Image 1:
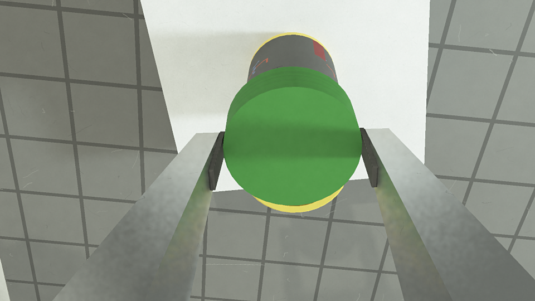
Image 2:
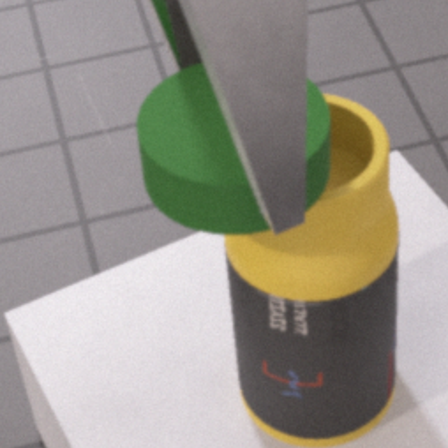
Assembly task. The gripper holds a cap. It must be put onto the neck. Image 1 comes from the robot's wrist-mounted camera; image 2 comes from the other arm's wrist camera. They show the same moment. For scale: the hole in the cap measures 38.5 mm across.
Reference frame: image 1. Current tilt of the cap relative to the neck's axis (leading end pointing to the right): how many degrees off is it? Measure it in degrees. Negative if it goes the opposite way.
-1
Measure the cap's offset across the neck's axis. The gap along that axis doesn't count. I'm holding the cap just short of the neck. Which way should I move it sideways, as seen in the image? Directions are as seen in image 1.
Right.
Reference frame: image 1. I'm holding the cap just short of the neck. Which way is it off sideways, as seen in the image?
Left.
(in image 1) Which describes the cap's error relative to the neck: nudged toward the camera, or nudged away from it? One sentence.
It's nudged toward the camera.
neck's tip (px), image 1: (294, 170)
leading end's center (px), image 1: (290, 126)
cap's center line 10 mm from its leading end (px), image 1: (291, 142)
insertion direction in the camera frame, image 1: [0.03, -0.50, 0.86]
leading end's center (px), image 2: (236, 169)
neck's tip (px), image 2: (307, 145)
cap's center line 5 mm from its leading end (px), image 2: (235, 152)
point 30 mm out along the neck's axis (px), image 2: (303, 41)
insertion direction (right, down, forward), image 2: [0.04, 0.72, 0.69]
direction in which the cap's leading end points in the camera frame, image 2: [0.03, 0.74, 0.67]
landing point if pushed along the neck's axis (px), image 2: (237, 172)
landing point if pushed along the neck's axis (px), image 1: (290, 124)
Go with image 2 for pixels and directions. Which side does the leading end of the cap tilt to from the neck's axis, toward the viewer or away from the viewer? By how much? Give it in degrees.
toward, 2 degrees
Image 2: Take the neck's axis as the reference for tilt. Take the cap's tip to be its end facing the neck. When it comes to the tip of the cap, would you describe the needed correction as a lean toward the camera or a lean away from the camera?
Away
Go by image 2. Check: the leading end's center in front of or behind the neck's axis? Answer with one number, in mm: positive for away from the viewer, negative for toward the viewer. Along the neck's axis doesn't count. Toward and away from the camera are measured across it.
-7
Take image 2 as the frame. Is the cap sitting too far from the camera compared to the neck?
No
